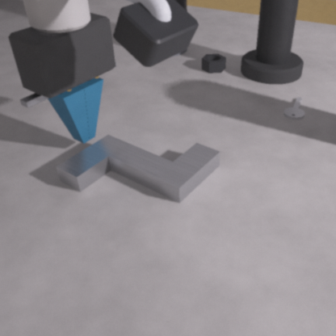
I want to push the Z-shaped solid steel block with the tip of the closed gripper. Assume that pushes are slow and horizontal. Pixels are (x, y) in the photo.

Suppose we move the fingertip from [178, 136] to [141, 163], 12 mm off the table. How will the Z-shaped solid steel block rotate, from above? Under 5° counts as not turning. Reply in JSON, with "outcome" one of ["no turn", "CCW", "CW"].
{"outcome": "no turn"}
